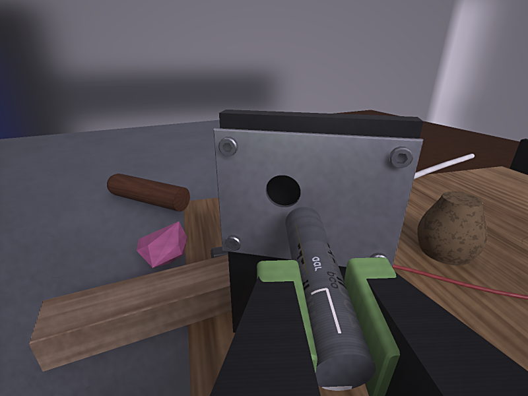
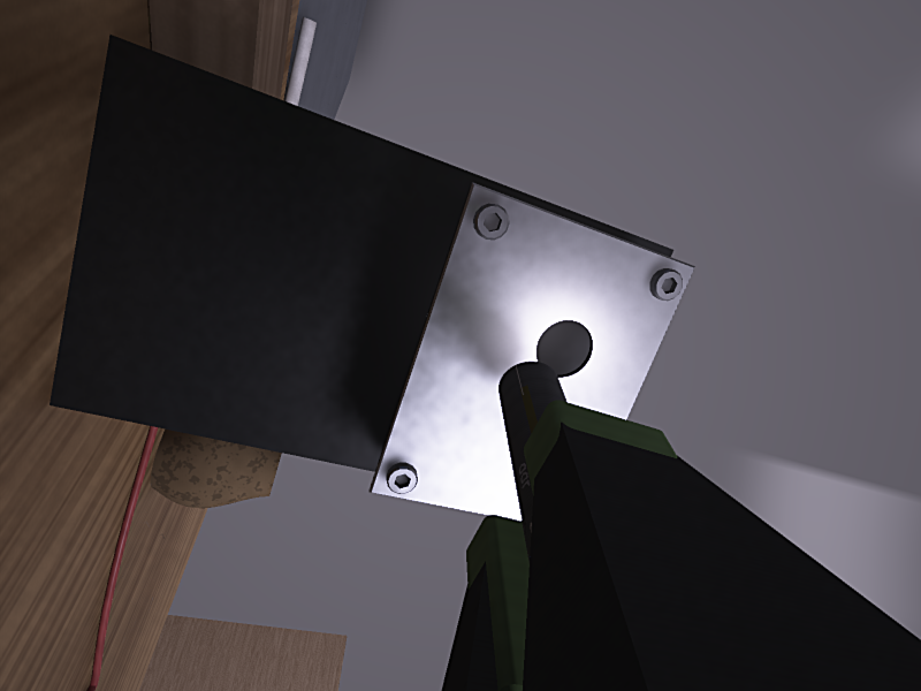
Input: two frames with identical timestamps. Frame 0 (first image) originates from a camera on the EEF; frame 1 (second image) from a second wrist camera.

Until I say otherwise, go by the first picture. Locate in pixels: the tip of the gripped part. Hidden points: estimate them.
(302, 221)
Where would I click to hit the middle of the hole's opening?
(283, 191)
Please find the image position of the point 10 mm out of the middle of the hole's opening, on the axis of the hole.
(278, 204)
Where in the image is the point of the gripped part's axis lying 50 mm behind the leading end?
(342, 366)
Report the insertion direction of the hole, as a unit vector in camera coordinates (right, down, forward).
[0.21, -0.43, 0.88]
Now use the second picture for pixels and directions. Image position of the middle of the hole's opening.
(564, 349)
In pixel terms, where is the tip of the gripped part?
(528, 387)
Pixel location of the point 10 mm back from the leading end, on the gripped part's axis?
(537, 418)
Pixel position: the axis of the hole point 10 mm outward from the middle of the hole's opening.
(584, 364)
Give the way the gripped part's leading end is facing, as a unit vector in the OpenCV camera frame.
[-0.04, -0.49, 0.87]
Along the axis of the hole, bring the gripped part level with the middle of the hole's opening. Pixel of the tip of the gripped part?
(519, 375)
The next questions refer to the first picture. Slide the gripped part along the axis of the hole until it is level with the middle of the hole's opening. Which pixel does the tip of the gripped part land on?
(304, 212)
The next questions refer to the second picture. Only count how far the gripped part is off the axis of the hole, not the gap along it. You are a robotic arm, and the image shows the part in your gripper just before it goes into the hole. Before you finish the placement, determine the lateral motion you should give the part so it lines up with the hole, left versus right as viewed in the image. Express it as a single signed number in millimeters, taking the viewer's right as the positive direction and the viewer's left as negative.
+9.7 mm
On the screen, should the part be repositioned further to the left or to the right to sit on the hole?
It should be repositioned further to the right.
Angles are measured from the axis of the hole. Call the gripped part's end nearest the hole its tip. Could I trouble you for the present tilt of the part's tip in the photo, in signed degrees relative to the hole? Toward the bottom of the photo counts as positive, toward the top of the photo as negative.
-12°
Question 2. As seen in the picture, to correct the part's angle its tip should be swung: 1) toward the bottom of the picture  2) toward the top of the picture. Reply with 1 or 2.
1
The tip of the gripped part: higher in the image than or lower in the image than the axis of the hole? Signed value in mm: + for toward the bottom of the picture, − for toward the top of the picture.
5.2
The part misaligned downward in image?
Yes
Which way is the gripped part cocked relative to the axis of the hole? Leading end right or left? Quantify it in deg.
Right, 8 deg
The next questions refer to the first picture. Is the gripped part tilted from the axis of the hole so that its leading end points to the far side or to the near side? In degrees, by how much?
Near side, 1 deg
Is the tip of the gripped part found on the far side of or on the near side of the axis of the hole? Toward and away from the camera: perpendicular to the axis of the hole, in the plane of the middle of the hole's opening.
Far side
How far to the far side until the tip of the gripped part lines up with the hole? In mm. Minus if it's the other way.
-5.8
